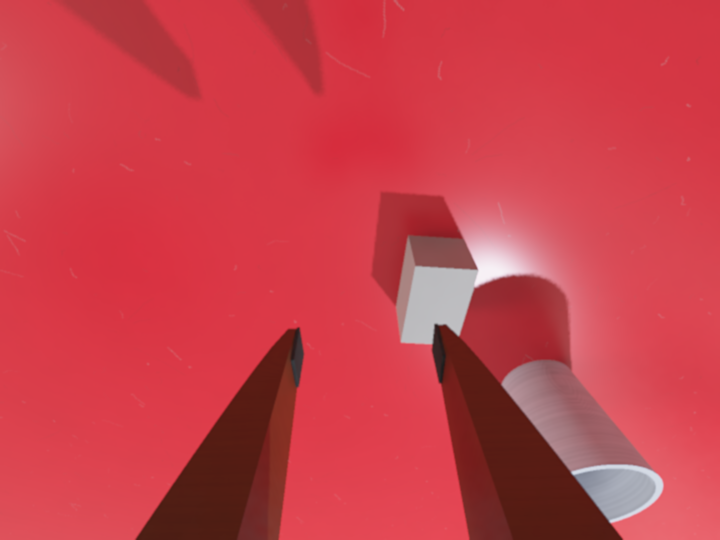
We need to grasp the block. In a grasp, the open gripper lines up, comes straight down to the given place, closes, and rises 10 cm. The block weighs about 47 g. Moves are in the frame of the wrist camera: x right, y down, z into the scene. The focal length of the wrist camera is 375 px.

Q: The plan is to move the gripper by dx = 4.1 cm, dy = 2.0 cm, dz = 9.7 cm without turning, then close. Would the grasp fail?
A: Yes

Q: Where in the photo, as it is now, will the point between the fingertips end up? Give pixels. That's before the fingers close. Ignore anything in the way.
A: (429, 342)

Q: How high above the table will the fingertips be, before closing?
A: 1.6 cm
